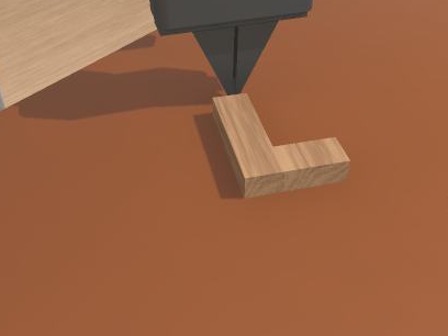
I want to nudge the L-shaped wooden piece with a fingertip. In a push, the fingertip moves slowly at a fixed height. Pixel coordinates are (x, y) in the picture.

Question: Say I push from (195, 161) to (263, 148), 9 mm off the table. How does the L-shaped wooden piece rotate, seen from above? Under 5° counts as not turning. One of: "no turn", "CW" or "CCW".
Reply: no turn
